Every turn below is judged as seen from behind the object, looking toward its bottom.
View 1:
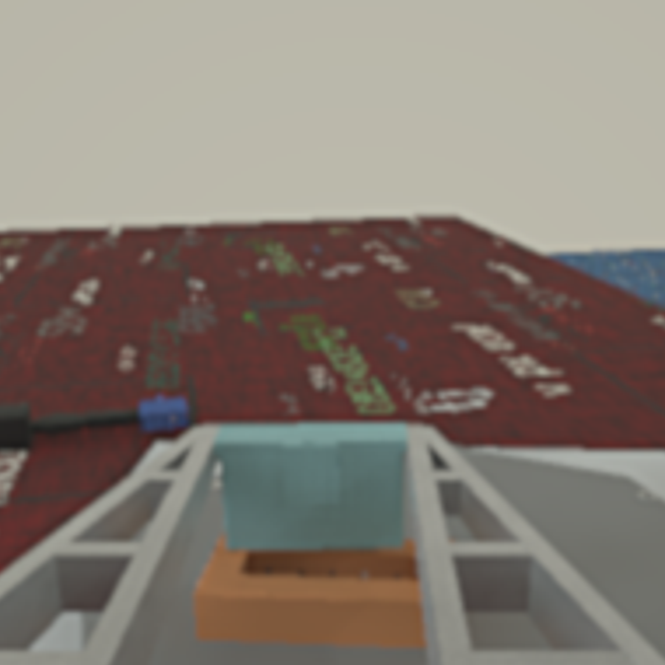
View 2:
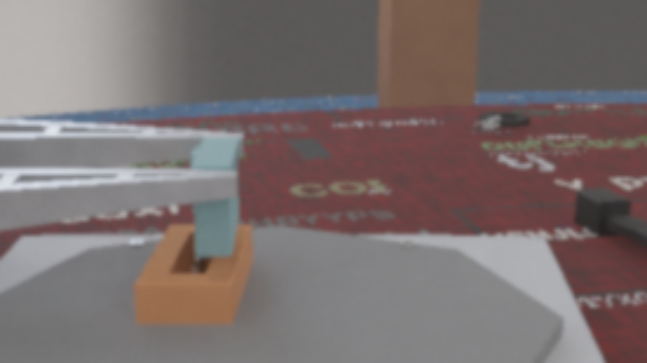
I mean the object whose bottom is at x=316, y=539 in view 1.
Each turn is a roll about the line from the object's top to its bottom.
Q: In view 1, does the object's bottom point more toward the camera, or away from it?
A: Away
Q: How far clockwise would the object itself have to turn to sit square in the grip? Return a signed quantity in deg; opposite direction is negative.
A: -1
